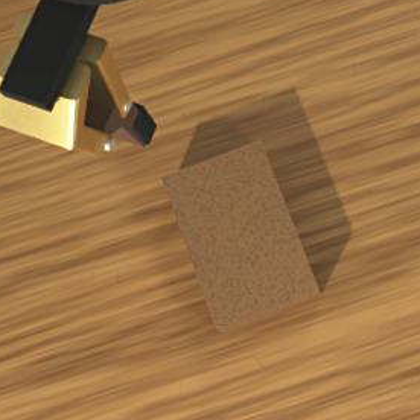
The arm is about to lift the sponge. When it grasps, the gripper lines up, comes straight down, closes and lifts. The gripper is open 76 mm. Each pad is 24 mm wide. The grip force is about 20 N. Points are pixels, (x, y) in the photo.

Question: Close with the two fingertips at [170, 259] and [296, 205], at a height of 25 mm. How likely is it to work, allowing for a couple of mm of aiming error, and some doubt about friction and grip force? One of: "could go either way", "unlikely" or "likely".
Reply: could go either way
